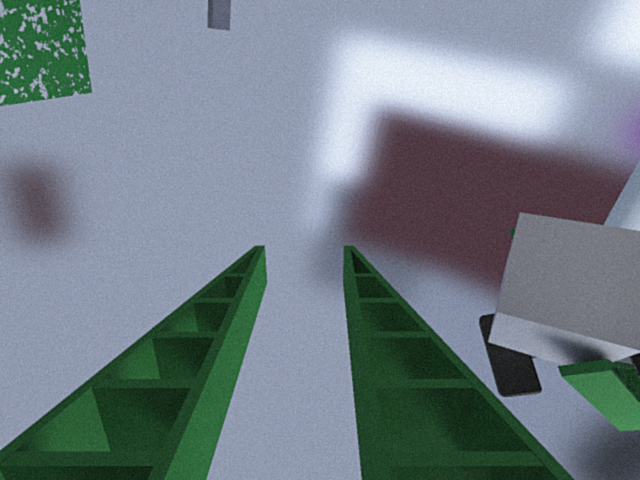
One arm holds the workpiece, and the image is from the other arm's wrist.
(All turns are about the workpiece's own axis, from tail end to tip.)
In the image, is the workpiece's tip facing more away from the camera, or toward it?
toward
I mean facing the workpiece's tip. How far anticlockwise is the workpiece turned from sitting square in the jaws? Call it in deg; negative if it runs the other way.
-27
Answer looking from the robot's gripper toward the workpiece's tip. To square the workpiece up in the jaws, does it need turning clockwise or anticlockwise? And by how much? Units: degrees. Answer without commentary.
clockwise, 27 degrees
